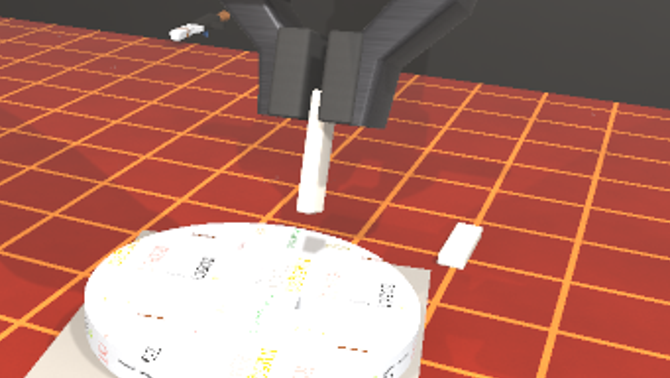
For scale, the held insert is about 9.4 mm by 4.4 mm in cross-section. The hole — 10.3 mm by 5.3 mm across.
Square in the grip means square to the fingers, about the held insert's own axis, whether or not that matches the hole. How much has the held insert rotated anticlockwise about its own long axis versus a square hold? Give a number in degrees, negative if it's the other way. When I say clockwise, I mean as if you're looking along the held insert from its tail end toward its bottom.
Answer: 0.0

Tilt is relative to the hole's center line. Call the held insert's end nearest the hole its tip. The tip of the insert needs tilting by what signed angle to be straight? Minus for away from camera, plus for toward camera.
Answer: -18.2°

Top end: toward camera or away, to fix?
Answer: toward

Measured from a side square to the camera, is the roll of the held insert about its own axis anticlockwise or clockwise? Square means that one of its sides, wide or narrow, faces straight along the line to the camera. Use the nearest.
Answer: Clockwise
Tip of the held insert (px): (309, 212)
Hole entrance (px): (307, 302)
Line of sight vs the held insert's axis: 85.1°
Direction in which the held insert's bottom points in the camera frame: [-0.12, 0.98, 0.15]
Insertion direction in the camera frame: [-0.02, 0.89, 0.45]
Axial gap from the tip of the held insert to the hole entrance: 26.8 mm
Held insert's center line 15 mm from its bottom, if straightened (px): (314, 157)
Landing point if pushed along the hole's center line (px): (301, 302)
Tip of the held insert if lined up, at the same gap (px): (314, 211)
